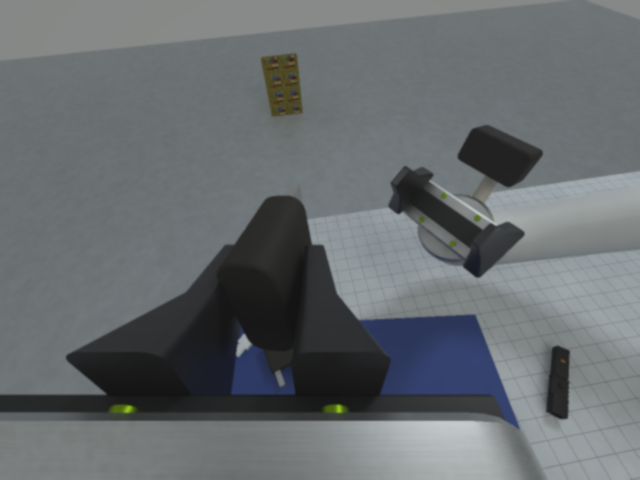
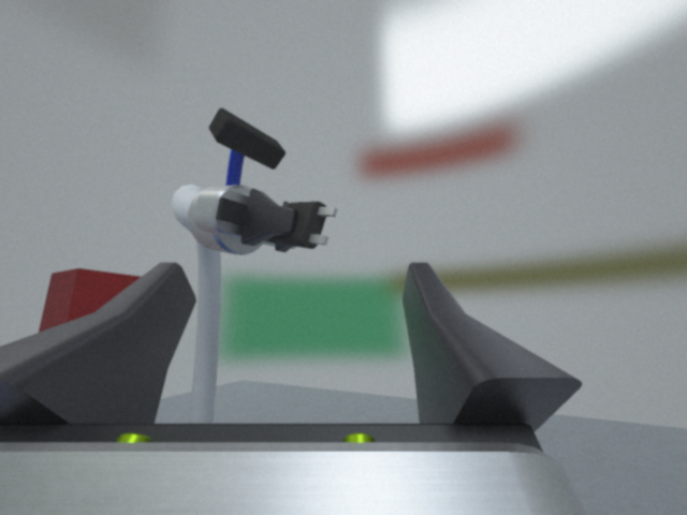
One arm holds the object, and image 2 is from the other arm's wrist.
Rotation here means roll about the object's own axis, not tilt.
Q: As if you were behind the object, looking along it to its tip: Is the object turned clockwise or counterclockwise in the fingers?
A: counterclockwise
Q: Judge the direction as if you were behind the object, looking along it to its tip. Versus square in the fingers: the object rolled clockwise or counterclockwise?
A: counterclockwise
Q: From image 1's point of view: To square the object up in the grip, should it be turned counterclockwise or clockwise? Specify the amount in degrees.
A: clockwise, 8 degrees
